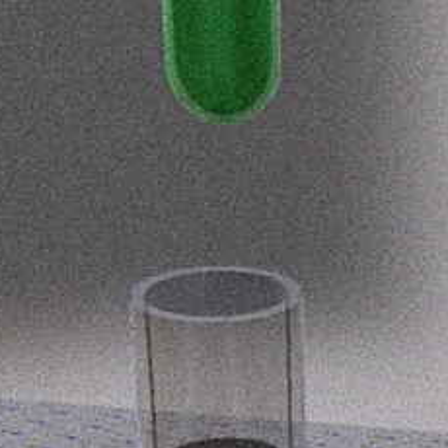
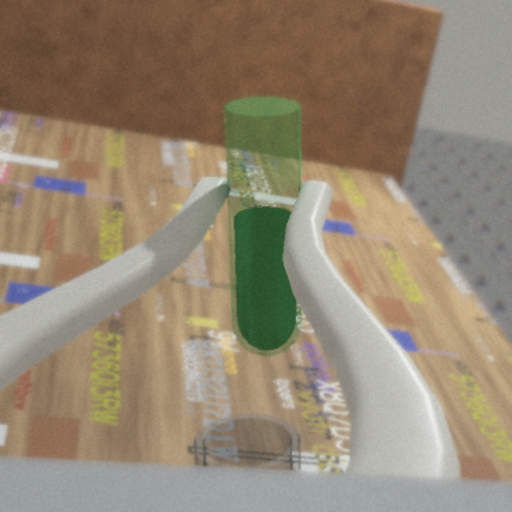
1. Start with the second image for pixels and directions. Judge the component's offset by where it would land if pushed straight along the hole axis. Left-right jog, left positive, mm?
3.7 mm
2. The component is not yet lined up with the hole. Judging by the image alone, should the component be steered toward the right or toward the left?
Toward the left
